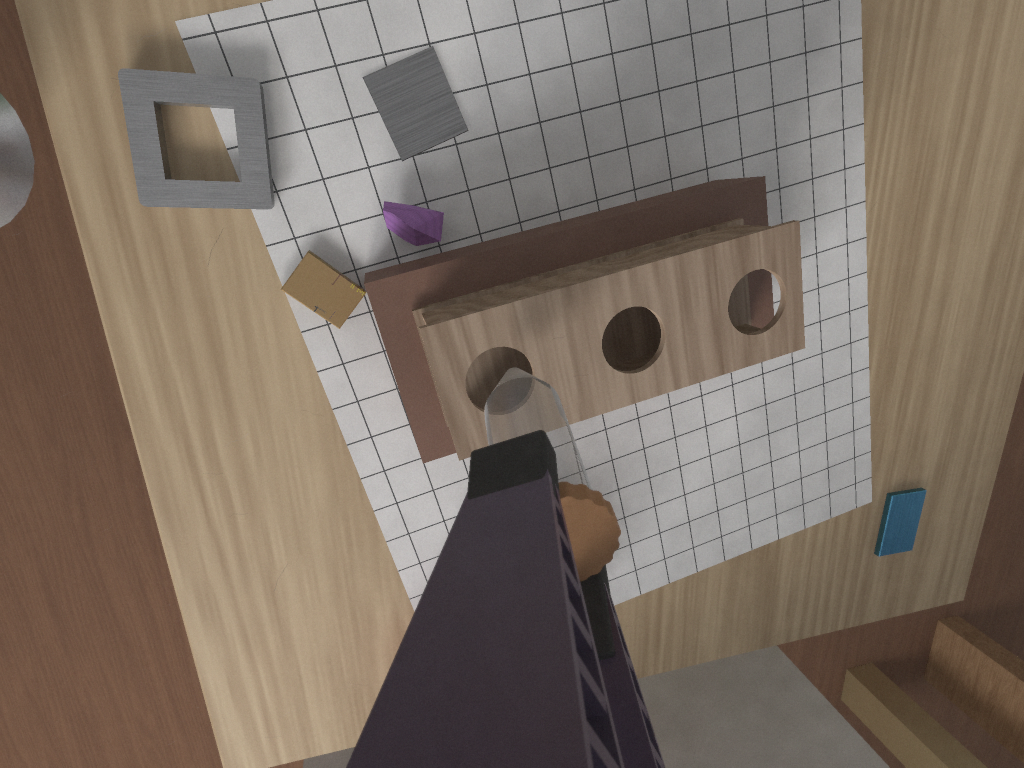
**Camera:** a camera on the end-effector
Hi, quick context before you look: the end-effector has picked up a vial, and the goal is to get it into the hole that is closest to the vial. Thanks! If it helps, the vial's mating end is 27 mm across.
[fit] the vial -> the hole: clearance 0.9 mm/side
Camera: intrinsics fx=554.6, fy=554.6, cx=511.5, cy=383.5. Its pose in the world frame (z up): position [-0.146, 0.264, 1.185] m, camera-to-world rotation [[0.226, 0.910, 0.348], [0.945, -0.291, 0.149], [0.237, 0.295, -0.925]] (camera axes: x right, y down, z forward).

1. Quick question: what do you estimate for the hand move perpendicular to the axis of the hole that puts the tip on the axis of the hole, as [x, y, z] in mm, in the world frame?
[4.3, -4.3, 0.0]

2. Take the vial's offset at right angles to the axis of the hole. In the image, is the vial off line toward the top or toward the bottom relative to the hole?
Toward the top

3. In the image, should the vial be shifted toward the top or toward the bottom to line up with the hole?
Toward the bottom

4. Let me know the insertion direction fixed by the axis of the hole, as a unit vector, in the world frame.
[0.00, 0.00, -1.00]

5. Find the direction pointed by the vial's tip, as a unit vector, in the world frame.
[-0.21, 0.16, -0.96]

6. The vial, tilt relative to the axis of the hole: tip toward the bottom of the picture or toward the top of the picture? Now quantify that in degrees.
14 deg up

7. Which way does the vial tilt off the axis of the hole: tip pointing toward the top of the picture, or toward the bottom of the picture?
up

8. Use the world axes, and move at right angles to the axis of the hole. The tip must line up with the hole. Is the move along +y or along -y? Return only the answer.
-y

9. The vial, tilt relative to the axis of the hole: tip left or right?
right

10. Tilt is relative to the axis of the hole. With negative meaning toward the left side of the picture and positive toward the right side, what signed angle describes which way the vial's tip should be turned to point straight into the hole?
-6°

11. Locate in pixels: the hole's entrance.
(500, 381)

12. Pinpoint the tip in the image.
(513, 375)

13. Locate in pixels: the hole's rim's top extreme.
(500, 346)

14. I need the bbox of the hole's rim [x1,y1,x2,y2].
[465, 346, 534, 415]

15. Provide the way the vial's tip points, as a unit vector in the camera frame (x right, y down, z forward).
[-0.12, -0.52, 0.84]

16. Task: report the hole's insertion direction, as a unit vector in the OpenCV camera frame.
[-0.24, -0.30, 0.93]

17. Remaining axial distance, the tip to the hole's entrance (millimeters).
9.2 mm

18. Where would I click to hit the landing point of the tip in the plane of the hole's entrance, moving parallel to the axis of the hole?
(508, 368)

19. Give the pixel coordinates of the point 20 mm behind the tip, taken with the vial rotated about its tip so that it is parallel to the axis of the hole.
(527, 391)

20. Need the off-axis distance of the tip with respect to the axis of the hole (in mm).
6.1
